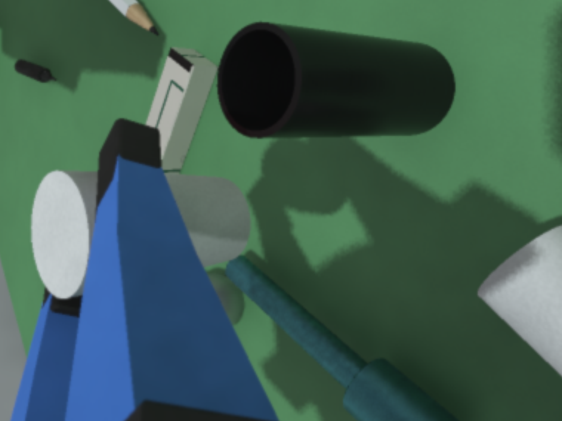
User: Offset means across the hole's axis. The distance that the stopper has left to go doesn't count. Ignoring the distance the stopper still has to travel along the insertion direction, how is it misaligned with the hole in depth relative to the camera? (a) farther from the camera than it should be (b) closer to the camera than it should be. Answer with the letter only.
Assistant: a
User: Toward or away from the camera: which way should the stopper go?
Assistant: Toward the camera
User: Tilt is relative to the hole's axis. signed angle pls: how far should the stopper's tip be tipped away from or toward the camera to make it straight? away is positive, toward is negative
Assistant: -2°
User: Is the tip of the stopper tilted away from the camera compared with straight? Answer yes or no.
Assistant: yes
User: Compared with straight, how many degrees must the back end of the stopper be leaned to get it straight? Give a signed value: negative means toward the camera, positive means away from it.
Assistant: +2°
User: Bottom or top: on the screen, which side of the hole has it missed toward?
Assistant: bottom
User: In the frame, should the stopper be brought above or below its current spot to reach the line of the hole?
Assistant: Above
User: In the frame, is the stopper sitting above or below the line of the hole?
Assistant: Below
